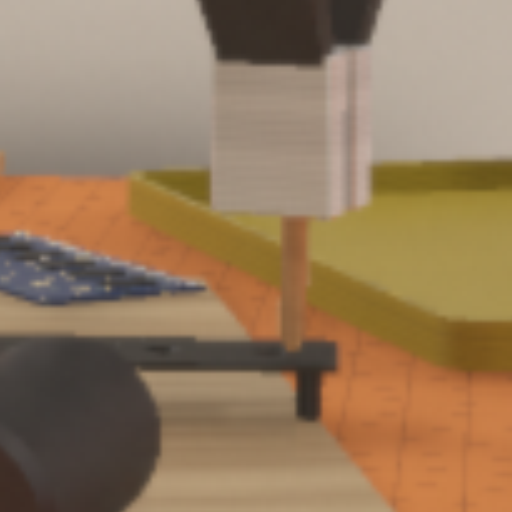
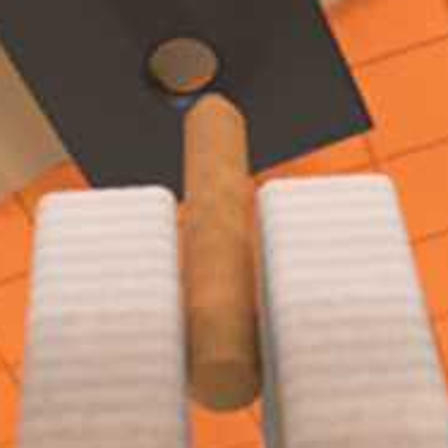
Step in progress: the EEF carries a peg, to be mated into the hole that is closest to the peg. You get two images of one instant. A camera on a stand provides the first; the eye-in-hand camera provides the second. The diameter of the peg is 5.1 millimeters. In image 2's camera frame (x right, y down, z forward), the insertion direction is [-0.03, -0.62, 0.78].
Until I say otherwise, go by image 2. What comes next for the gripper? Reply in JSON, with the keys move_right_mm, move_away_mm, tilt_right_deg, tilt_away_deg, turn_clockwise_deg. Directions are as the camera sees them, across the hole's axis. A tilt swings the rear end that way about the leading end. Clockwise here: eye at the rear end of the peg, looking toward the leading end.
{"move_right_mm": -2.3, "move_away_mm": -3.5, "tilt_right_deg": 2, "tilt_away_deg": -1, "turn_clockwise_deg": 0}
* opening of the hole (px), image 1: (270, 351)
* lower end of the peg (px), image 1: (292, 349)
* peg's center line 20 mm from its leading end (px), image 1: (294, 245)
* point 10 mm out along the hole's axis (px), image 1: (271, 299)
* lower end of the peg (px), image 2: (212, 105)
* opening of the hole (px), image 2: (183, 71)
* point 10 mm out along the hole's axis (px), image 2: (187, 139)
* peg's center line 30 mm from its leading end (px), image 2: (223, 359)
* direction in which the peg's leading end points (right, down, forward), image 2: [0.00, -0.64, 0.77]
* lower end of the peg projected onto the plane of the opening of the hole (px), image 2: (212, 104)
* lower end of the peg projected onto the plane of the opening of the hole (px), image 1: (292, 350)
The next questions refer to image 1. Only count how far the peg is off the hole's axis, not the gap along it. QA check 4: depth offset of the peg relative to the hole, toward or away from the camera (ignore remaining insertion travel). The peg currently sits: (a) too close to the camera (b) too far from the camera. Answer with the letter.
b
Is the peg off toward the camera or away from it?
away
